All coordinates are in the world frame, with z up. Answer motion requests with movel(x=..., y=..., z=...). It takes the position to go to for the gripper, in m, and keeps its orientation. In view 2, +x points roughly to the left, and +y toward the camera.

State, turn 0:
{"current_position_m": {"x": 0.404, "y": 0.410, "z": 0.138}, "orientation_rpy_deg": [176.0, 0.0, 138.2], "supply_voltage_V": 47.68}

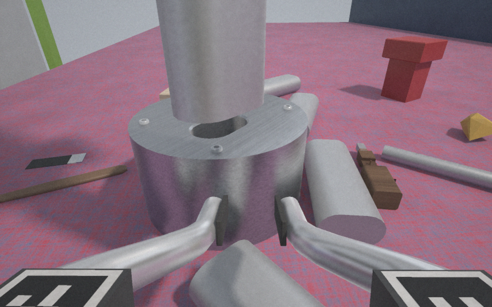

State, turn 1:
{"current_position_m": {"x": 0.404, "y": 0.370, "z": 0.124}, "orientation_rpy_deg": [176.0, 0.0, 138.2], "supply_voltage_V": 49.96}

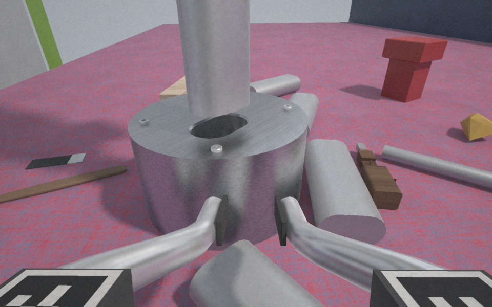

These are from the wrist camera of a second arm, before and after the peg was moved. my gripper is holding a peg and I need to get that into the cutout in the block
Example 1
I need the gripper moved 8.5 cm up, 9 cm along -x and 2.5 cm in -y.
movel(x=0.314, y=0.345, z=0.209)

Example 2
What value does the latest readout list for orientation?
[176.0, 0.0, 138.2]
